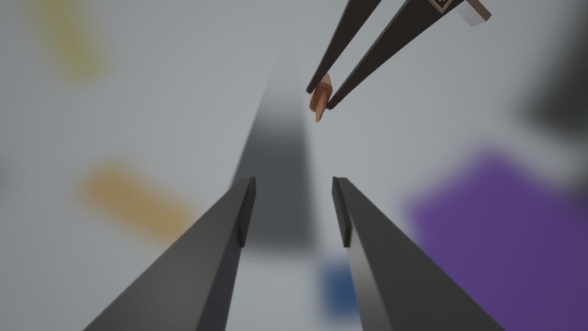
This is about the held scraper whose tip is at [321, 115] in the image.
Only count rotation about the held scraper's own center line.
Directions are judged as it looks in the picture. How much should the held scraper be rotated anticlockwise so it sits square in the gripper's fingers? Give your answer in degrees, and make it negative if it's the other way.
-19

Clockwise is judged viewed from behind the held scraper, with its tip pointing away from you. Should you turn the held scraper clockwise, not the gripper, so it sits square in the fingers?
No
